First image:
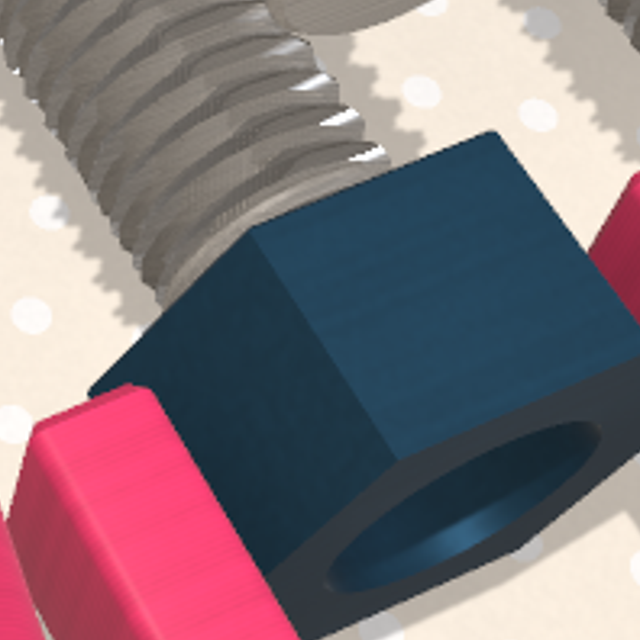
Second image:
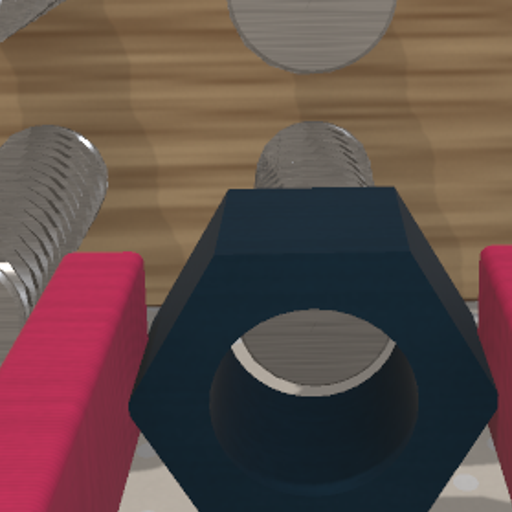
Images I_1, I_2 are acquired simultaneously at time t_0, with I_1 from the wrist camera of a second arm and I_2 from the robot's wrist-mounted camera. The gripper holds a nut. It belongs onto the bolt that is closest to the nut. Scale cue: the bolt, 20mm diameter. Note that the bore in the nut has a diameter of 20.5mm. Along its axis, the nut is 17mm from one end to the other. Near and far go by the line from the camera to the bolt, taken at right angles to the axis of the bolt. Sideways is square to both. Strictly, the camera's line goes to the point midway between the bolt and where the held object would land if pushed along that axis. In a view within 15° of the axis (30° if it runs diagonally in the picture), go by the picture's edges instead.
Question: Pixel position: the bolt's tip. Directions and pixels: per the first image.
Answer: (291, 260)
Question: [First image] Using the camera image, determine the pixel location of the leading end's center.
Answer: (320, 292)
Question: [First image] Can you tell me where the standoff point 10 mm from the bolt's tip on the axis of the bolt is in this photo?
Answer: (370, 380)
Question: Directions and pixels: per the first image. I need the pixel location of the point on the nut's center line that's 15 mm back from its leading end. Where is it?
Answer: (445, 482)
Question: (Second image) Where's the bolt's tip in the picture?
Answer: (316, 316)
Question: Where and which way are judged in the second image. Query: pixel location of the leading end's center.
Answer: (313, 317)
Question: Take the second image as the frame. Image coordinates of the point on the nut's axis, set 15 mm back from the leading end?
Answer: (314, 393)
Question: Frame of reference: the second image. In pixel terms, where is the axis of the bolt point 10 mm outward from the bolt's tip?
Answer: (317, 362)
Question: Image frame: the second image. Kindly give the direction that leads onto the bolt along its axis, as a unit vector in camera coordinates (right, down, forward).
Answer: [-0.02, -0.21, 0.98]
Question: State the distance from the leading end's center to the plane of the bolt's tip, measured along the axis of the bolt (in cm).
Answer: 0.4 cm
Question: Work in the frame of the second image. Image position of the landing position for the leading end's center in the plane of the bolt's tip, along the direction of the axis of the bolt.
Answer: (312, 301)
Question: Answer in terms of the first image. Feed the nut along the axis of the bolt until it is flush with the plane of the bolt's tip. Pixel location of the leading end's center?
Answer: (292, 248)
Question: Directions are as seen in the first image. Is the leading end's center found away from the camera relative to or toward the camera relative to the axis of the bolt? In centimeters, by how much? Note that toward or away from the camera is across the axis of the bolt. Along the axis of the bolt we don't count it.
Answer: toward, 0.2 cm
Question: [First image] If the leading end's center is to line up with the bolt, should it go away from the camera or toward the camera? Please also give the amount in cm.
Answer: away, 0.2 cm
